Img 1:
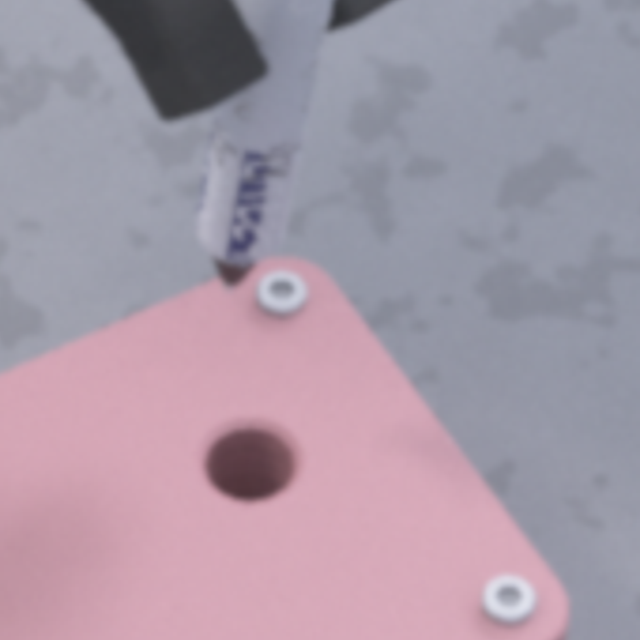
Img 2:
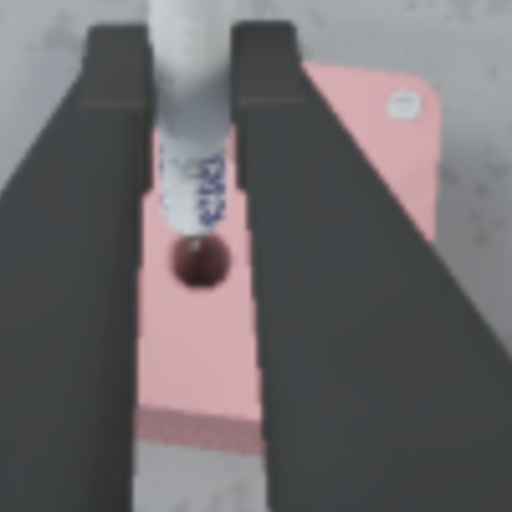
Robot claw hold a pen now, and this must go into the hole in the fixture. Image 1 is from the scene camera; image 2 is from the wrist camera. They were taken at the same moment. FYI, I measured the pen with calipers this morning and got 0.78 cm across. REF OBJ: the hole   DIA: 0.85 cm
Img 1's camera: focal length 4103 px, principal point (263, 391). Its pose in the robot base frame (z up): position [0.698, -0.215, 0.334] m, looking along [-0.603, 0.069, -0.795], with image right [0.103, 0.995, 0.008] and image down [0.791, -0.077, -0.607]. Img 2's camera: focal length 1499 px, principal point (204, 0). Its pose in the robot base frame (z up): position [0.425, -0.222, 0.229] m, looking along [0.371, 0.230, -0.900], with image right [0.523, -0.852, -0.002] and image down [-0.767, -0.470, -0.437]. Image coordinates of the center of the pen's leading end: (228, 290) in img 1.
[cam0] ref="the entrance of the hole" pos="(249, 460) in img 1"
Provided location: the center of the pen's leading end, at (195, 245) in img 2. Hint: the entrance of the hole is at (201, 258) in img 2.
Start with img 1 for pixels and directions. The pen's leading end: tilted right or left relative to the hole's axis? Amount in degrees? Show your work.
Leading end at (228, 290)
30 mm back along its center line: (263, 101)
If it were straight, that would be at (229, 65)
The difference has a component of 34.7 px right
At about 12.05 px/mm, that's 34.7 / 12.05 = 2.9 mm
Its back end leans asin(2.9 / 30) = 6° that way, so its leading end points left
Final answer: Left, 6°
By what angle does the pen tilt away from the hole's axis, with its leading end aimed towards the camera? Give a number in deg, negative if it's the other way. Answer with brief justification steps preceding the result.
If it were straight, the pen would be seen about 39° from end-on
It's seen about 32° from end-on
Its back end leans 39 - 32 = 7° closer to the camera, so its leading end points farther from the camera
Final answer: -7
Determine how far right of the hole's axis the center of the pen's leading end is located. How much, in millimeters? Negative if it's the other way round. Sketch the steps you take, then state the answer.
Leading end at (228, 290), hole at (249, 460)
Gap along the axis ≈ 20.4 mm
Pushed straight in, it lands at (228, 427)
Its miss has a component of 21.7 px left
Scale that way ≈ 10.79 px/mm
Offset = 21.7 / 10.79 = 2.0 mm
Final answer: -2.0
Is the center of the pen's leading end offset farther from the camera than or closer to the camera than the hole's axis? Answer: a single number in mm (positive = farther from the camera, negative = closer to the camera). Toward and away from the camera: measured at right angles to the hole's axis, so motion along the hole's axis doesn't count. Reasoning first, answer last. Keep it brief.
Img 1: leading end at (228, 290), hole at (249, 460)
Img 2: leading end at (195, 245), hole at (201, 258)
Let g be the gap along the axis, d the offset away from img 1's camera, and s the offset to the right in img 1
s ≈ -2.0 mm
In img 1 it looks 15.1 mm out along the axis: 0.59 g + 0.81 d = 15.1
In img 2 it looks 1.6 mm out along the axis: 0.28 g - 0.75 d + 0.6 s = 1.6
Solving: g = 20.3 mm, d = 3.8 mm
Final answer: 3.8
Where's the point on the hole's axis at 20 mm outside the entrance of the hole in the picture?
(251, 326)
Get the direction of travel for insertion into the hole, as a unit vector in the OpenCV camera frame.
[-0.01, 0.61, 0.79]
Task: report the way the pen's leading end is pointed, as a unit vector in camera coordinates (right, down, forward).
[-0.10, 0.50, 0.86]
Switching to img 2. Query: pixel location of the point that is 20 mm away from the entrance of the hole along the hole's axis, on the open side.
(200, 213)
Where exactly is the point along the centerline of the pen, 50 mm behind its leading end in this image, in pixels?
(191, 17)
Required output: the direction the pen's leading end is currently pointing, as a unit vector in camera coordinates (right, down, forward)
[0.00, 0.57, 0.82]
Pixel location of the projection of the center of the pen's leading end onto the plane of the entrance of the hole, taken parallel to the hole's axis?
(196, 288)
